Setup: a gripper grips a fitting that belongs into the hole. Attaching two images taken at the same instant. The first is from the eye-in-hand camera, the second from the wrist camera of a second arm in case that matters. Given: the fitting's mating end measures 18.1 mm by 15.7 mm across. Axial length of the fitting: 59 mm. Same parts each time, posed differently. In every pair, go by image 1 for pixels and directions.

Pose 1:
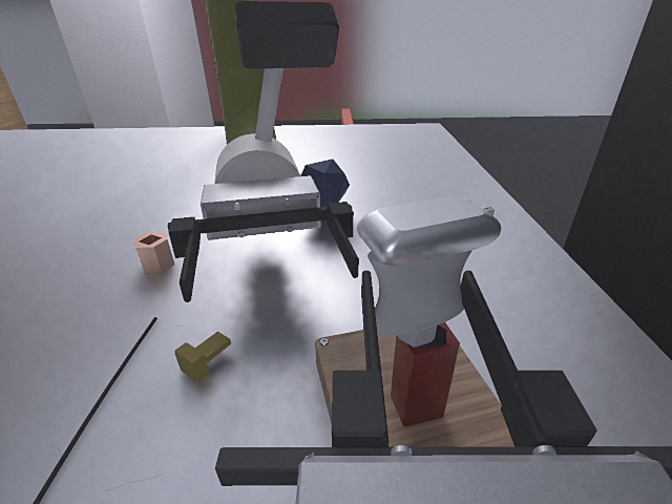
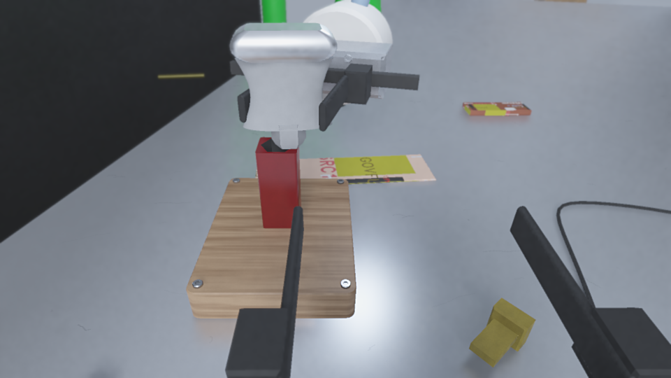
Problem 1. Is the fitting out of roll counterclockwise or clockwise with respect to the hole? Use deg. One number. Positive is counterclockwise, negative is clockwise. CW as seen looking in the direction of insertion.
6

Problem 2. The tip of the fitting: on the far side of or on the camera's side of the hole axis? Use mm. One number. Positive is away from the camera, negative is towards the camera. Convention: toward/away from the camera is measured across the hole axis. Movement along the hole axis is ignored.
-3

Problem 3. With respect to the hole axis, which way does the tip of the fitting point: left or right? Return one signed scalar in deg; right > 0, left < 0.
0

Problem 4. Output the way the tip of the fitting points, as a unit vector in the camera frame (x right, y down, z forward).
[0.01, 0.84, 0.54]

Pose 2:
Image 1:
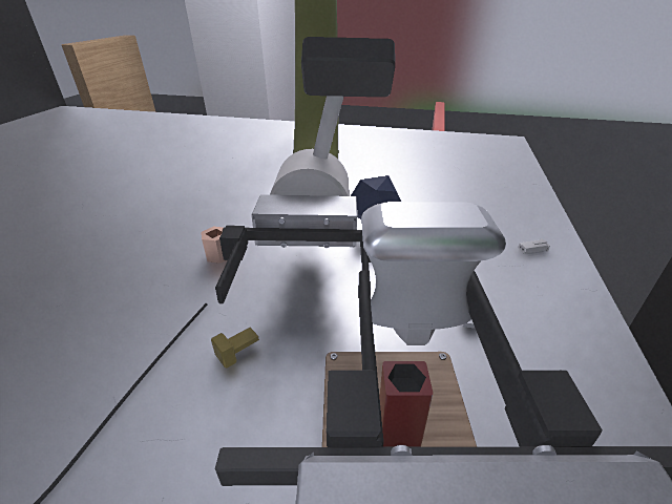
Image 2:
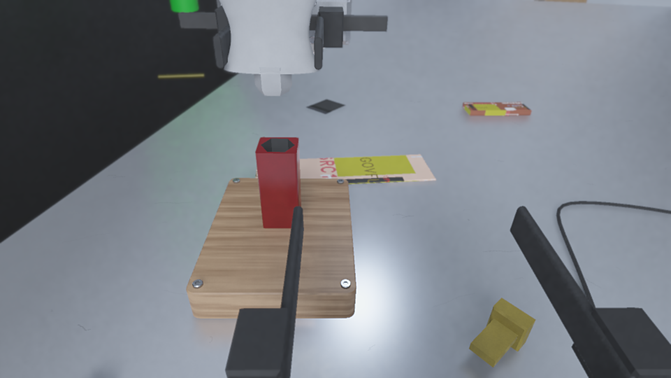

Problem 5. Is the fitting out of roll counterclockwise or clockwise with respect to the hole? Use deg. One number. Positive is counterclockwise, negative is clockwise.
0

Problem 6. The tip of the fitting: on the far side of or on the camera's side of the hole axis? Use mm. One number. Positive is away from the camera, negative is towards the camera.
0

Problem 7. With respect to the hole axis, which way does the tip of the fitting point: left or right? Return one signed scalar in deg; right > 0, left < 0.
0

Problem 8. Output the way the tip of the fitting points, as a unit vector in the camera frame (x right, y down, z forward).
[0.00, 0.82, 0.57]

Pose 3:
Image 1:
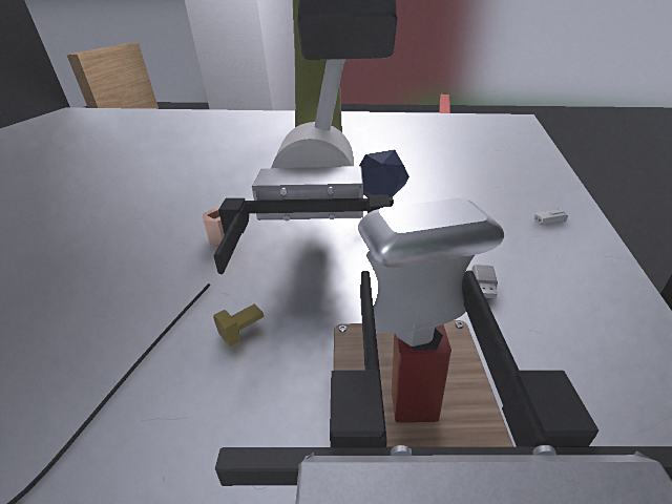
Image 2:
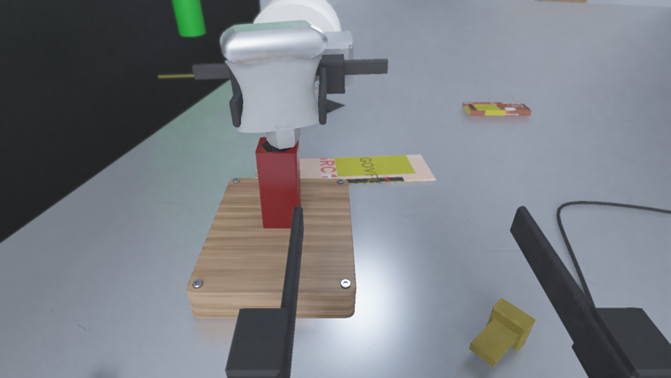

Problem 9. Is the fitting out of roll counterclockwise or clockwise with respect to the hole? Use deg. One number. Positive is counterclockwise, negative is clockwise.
15

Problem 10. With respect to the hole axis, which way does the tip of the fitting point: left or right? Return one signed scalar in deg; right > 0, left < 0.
-2

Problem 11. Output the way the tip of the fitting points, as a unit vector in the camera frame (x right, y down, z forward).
[0.00, 0.82, 0.57]
